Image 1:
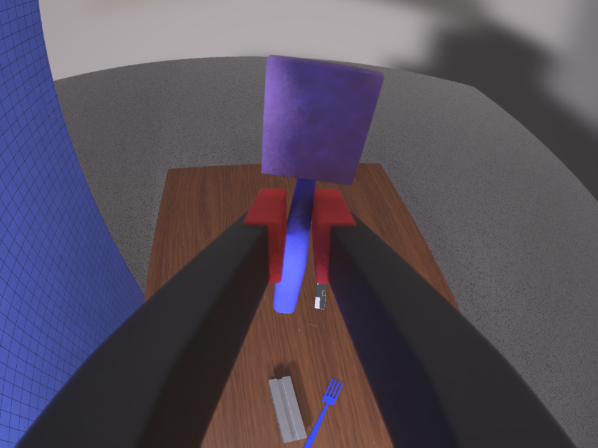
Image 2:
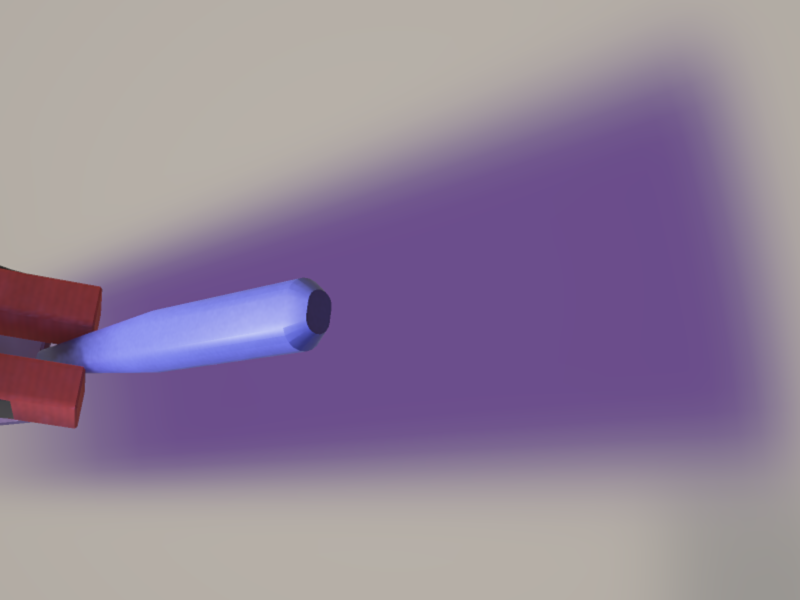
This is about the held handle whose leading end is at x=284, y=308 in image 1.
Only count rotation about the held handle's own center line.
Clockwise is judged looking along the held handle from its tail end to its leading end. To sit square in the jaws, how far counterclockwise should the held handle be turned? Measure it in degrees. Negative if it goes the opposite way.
+4.2

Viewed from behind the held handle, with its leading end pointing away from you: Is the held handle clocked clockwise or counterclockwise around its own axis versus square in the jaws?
clockwise

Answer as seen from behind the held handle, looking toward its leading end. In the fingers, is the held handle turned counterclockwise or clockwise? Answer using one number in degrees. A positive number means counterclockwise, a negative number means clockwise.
-4.2

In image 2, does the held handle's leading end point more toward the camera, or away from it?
toward

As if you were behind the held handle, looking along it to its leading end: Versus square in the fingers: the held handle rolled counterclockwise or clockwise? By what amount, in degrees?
clockwise, 4.2°
